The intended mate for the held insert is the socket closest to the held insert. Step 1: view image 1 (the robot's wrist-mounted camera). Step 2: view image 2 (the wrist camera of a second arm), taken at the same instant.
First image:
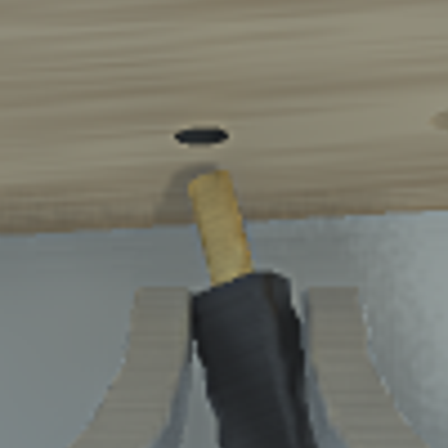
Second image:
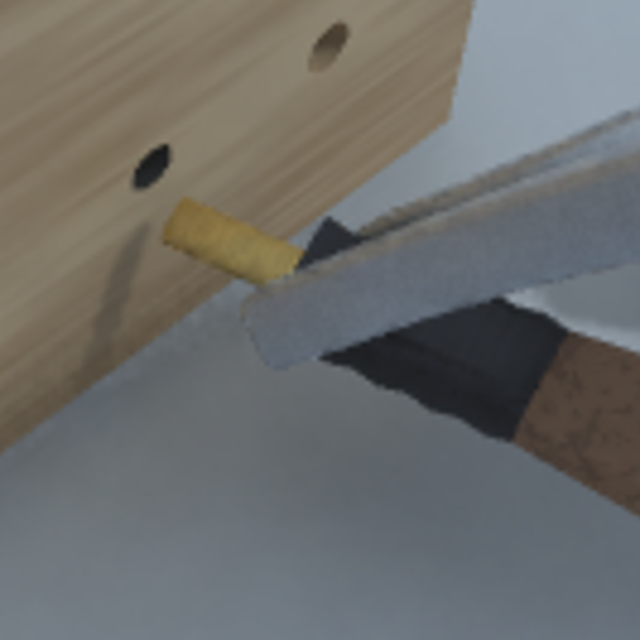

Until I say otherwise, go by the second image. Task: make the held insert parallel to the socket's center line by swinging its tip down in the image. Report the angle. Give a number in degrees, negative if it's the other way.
-3
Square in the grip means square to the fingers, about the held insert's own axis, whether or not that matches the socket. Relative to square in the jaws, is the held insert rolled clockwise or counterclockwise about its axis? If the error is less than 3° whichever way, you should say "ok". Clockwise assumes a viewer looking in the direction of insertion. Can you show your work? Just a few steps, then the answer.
Across its tip, its midline runs from (160, 240) to (186, 198)
Square in the fingers, that would run from (161, 231) to (184, 207)
So it's rolled about 26° counterclockwise
Final answer: Counterclockwise
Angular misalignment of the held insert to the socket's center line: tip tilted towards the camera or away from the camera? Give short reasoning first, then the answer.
If it were straight, the held insert would be seen about 62° from end-on
It's seen about 76° from end-on
Its back end leans 76 - 62 = 14° away from the camera, so its tip points towards the camera
Final answer: Towards
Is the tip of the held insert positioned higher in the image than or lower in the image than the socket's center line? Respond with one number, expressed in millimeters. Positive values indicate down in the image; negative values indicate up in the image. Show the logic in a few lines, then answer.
Tip at (173, 219), socket at (151, 168)
Gap along the axis ≈ 2.8 mm
Pushed straight in, it lands at (148, 206)
Its miss has a component of 35.5 px down in the image
Scale that way ≈ 11.98 px/mm
Offset = 35.5 / 11.98 = 3.0 mm
Final answer: 3.0
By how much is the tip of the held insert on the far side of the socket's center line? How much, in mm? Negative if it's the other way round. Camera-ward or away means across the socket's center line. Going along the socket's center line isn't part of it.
2.6
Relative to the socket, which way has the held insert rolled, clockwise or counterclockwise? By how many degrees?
Counterclockwise, 20°
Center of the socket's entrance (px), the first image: (202, 136)
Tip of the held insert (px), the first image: (208, 179)
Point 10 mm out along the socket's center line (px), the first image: (201, 227)
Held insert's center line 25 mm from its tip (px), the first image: (267, 410)
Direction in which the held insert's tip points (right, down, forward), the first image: [-0.24, -0.95, 0.21]
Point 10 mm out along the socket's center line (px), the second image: (244, 216)
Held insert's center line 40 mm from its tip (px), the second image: (600, 414)
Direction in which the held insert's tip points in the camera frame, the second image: [-0.86, -0.46, 0.21]
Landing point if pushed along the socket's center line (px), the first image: (208, 154)
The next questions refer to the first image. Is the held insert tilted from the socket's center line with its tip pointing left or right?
Left
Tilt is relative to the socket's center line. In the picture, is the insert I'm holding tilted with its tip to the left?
Yes
